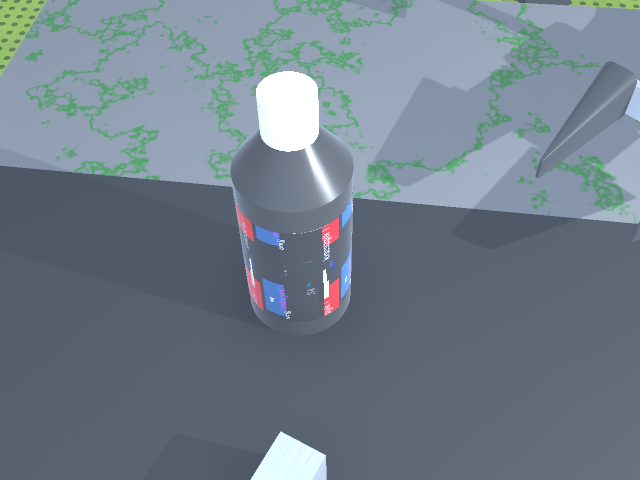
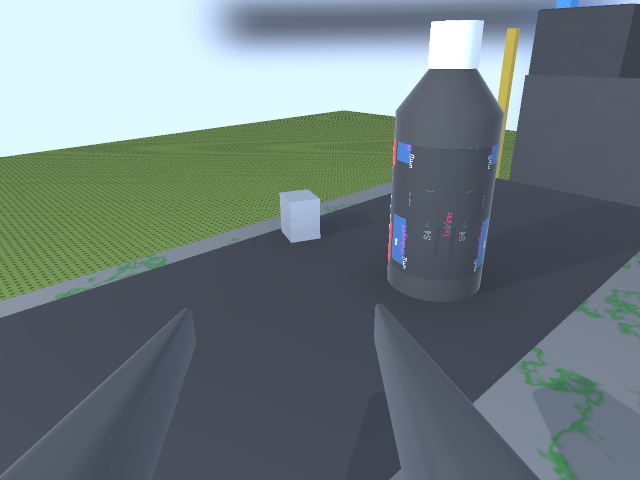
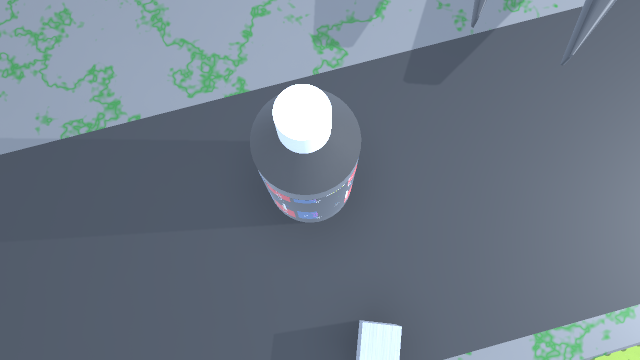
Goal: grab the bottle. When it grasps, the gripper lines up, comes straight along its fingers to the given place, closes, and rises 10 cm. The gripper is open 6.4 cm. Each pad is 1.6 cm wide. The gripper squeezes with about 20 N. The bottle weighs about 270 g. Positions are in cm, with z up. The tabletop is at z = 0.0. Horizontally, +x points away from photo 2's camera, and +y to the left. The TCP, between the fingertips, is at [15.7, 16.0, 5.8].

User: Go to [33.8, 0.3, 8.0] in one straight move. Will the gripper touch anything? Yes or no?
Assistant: Yes
